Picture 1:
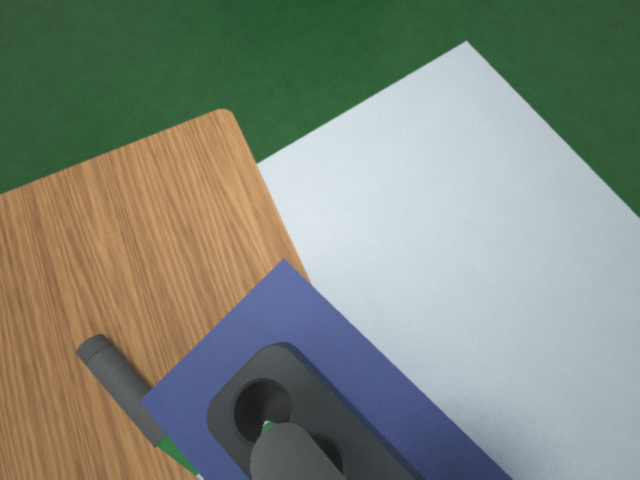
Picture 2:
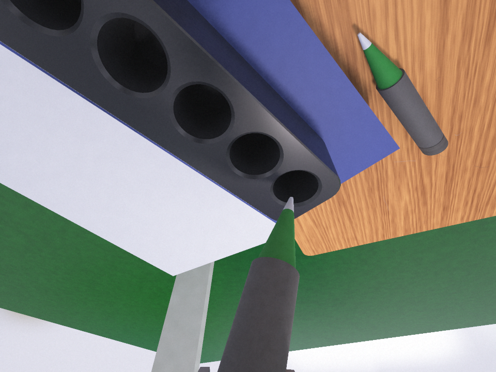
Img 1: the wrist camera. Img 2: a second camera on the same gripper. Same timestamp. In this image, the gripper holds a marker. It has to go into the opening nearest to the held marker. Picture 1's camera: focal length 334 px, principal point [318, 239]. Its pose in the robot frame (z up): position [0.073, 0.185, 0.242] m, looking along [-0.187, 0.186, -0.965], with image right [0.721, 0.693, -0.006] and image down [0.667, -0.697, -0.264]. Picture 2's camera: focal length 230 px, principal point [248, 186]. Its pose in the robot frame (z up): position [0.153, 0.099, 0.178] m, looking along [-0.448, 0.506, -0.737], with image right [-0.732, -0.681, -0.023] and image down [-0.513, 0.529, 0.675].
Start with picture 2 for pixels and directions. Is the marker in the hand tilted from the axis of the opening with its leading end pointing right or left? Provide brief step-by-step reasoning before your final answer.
Leading end at [291, 198]
50 mm back along its center line: [268, 297]
If it were straight, that would be at [308, 303]
The difference has a component of 38.4 px left
At about 2.94 px/mm, that's 38.4 / 2.94 = 13.1 mm
Its rear end leans asin(13.1 / 50) = 15° that way, so its leading end points right
Answer: Right

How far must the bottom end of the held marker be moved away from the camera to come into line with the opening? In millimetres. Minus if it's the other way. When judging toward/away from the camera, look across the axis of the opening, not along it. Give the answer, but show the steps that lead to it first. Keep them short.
Picture 2: leading end at [291, 198], opening at [295, 189]
Picture 1: leading end at [266, 423], opening at [261, 412]
Let g be the gap along the axis, d the offset away from picture 2's camera, and s the offset to the right in picture 2
s ≈ -2.9 mm
In picture 2 it looks 3.6 mm out along the axis: 0.7 g + 0.71 d + 0.01 s = 3.6
In picture 1 it looks 1.7 mm out along the axis: 0.26 g - 0.61 d + 0.75 s = 1.7
Solving: g = 8.1 mm, d = -2.9 mm
Answer: +2.9
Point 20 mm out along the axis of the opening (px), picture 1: [252, 425]
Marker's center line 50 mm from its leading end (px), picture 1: [289, 472]
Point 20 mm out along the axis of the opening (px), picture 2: [301, 219]
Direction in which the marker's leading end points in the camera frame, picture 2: [0.29, -0.65, 0.70]
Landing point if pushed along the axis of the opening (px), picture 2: [289, 186]
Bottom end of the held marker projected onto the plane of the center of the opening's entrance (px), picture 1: [269, 418]

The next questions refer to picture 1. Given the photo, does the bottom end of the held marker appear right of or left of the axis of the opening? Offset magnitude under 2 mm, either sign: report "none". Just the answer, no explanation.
Right

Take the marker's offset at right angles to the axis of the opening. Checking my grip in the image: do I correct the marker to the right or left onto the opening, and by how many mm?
Left, 3.5 mm
